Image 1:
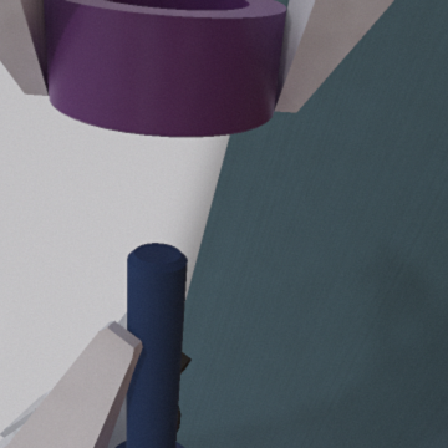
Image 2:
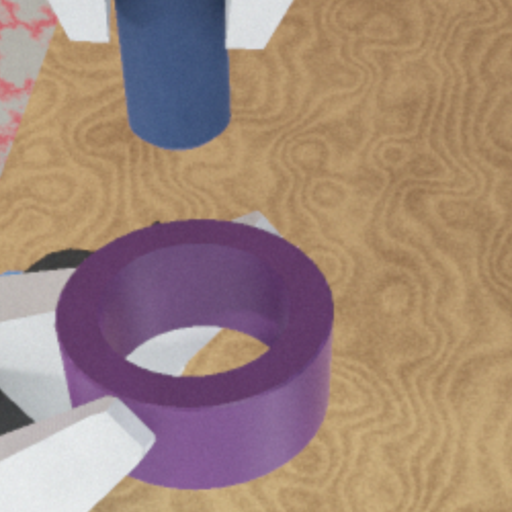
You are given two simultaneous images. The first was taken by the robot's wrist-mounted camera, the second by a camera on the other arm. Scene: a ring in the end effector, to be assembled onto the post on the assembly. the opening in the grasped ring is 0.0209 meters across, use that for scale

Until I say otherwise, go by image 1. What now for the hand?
It's lined up and straight, so push it straight on.
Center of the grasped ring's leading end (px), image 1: (162, 104)
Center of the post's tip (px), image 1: (157, 252)
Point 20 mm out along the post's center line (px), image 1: (162, 120)
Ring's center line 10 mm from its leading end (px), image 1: (165, 22)
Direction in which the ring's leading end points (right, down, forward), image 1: [-0.08, 0.81, 0.58]
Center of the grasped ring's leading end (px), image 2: (194, 306)
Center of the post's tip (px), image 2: (180, 126)
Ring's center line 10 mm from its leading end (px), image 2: (199, 371)
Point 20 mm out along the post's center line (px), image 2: (193, 290)
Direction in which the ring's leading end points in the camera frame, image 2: [-0.02, -0.62, -0.79]
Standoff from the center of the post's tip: 22.2 mm
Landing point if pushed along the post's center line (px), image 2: (180, 126)
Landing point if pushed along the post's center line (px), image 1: (157, 252)

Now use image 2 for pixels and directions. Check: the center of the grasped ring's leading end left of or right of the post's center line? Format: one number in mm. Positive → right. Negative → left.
0.0
